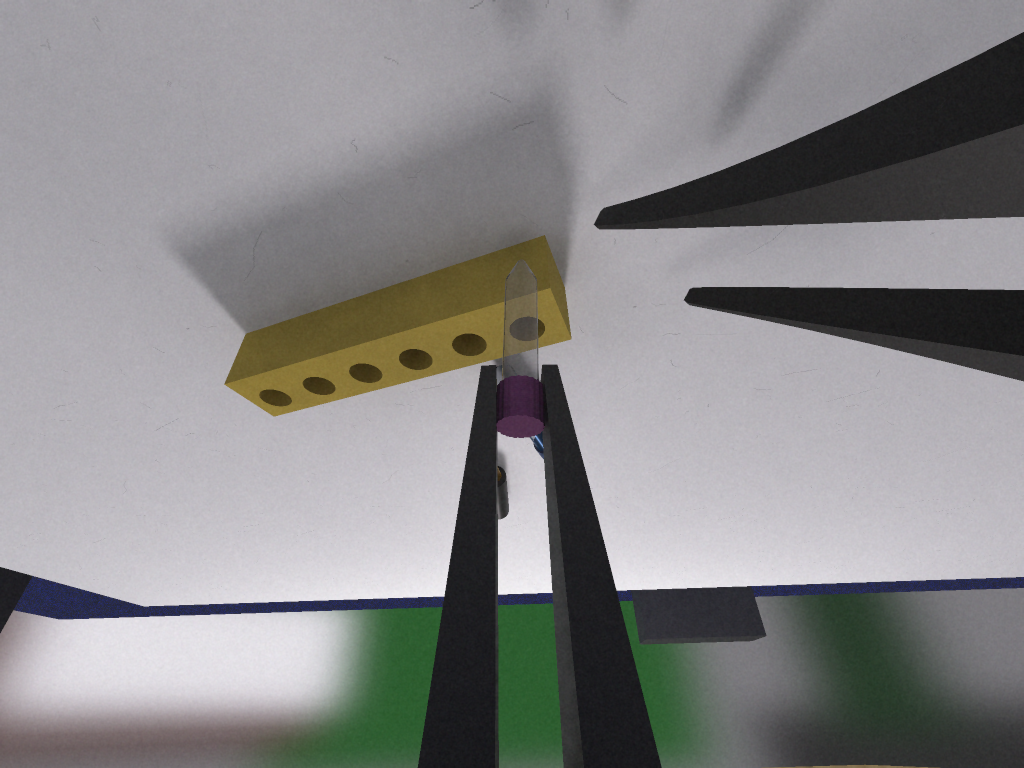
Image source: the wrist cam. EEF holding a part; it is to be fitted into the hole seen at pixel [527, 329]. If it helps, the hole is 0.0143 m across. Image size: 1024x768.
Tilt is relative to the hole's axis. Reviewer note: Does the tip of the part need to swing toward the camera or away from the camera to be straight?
The tip needs to swing 3° away from the camera.
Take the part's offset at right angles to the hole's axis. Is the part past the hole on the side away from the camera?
No
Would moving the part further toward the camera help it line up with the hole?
No
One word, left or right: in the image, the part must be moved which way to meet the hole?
right
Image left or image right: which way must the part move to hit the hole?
Image right
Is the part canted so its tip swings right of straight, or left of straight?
Right
